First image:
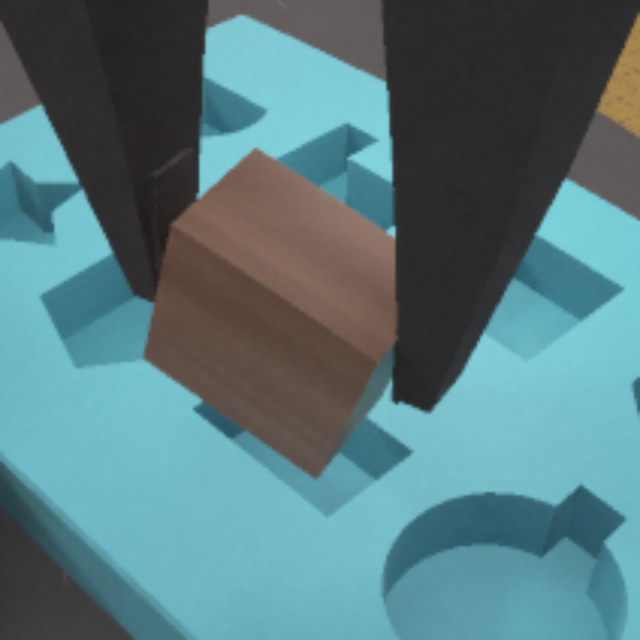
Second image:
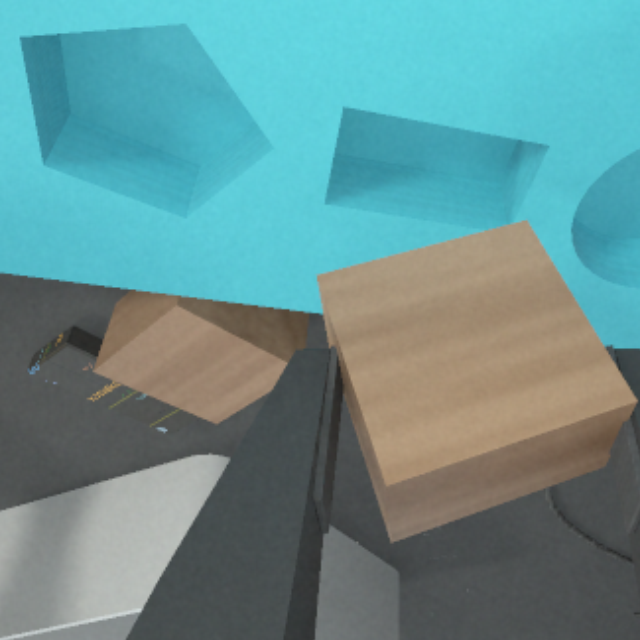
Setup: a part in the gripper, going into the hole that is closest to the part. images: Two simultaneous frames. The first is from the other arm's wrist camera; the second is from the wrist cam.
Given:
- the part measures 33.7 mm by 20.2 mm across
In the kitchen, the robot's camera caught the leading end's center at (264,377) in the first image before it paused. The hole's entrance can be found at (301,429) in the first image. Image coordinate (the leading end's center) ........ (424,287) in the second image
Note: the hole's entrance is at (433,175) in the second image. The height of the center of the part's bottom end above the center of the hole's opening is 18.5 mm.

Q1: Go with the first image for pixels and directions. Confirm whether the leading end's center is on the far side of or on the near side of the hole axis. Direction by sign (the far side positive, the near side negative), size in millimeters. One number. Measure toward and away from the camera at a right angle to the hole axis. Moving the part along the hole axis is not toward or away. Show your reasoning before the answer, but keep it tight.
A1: The first image: leading end at (264,377), hole at (301,429)
The second image: leading end at (424,287), hole at (433,175)
Let g be the gap along the axis, d the offset away from the first image's camera, and s the offset to the right in the first image
s ≈ -6.1 mm
In the first image it looks 8.4 mm out along the axis: 0.68 g + 0.73 d + 0.02 s = 8.4
In the second image it looks 17.8 mm out along the axis: 0.65 g - 0.66 d - 0.38 s = 17.8
Solving: g = 18.3 mm, d = -5.4 mm
=> -5.4
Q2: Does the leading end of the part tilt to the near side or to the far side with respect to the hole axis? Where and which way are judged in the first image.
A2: far side
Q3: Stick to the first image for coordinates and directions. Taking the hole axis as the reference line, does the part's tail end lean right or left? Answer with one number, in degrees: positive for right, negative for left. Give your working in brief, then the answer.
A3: Leading end at (264,377)
30 mm back along its center line: (307,264)
If it were straight, that would be at (258,229)
The difference has a component of 48.0 px right
At about 7.13 px/mm, that's 48.0 / 7.13 = 6.7 mm
Its tail end leans asin(6.7 / 30) = 13° that way, so its leading end points left
=> 13
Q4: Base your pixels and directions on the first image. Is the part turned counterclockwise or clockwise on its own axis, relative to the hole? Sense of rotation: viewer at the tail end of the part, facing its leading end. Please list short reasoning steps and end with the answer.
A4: Across its leading end, its midline runs from (180,320) to (350,437)
Matched to the hole, that would run from (197,306) to (333,452)
So it's rolled about 14° counterclockwise
=> counterclockwise
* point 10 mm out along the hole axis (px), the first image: (301,389)
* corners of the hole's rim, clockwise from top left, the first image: (192,408), (278,352), (414,452), (327,517)
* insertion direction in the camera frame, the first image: [0.00, 0.57, 0.82]
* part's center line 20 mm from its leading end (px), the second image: (470,390)
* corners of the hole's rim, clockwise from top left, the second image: (343,106), (549,145), (508,233), (324,204)
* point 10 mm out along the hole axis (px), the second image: (435,215)
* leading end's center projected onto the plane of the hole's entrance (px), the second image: (421,209)
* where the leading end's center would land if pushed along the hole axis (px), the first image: (266,453)
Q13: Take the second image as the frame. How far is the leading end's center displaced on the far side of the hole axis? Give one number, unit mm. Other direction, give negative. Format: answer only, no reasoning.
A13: 7.8
